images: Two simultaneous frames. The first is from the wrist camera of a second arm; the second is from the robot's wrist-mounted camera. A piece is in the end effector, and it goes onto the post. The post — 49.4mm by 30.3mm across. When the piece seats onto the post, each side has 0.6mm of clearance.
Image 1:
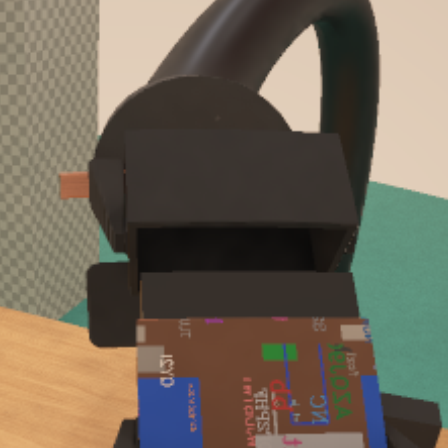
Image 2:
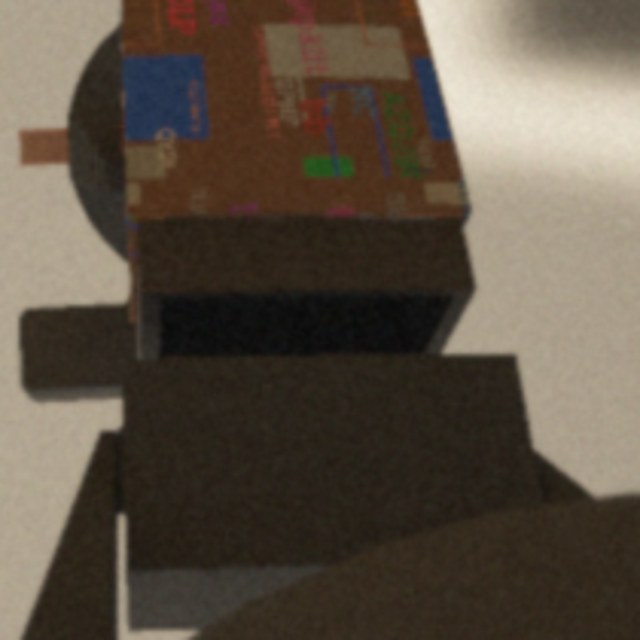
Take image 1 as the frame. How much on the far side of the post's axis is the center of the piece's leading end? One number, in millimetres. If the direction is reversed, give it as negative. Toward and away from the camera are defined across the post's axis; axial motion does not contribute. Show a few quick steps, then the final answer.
Image 1: leading end at x=236, y=261, post at x=240, y=301
Image 2: leading end at x=306, y=409, post at x=299, y=339
Let g be the gap along the axis, d the offset away from image 1's camera, and s the offset to the right in image 1
s ≈ 0.0 mm
In image 1 it looks 10.5 mm out along the axis: 0.89 g - 0.46 d = 10.5
In image 2 it looks 0.0 mm across the axis (right is positive): 0.35 d + 0.94 s = 0.0
Solving: g = 11.8 mm, d = 0.0 mm
=> 0.0

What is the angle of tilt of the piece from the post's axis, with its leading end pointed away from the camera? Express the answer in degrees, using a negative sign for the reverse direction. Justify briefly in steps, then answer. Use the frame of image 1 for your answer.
Leading end at x=236, y=261
20 mm back along its center line: x=230, y=198
If it were straight, that would be at x=230, y=198
The difference has a component of 0.0 px away from the camera
At about 2.14 px/mm, that's 0.0 / 2.14 = 0.0 mm
Its rear end leans asin(0.0 / 20) = 0° that way
=> 0

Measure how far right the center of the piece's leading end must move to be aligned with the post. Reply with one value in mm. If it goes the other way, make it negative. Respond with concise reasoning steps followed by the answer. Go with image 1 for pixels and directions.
Leading end at x=236, y=261, post at x=240, y=301
Gap along the axis ≈ 11.8 mm
Pushed straight on, it lands at x=240, y=301
Its miss has a component of 0.0 px left
Scale that way ≈ 4.03 px/mm
Offset = 0.0 / 4.03 = 0.0 mm
=> 0.0

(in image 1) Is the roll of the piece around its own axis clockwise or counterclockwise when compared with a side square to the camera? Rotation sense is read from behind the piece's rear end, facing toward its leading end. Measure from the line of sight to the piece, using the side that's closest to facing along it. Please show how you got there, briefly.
Across its leading end, its midline runs from x=128, y=262 to x=340, y=262
Square to the camera, that would run from x=130, y=272 to x=343, y=252
So it's rolled about 10° counterclockwise
=> counterclockwise

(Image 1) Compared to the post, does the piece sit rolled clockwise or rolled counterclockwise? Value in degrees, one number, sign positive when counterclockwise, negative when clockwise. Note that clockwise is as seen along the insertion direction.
0
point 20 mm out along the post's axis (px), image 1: x=234, y=234
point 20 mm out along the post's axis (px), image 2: x=311, y=460
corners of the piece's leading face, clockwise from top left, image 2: x=121, y=358, x=516, y=352, x=448, y=449, x=124, y=458
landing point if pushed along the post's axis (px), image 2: x=299, y=339
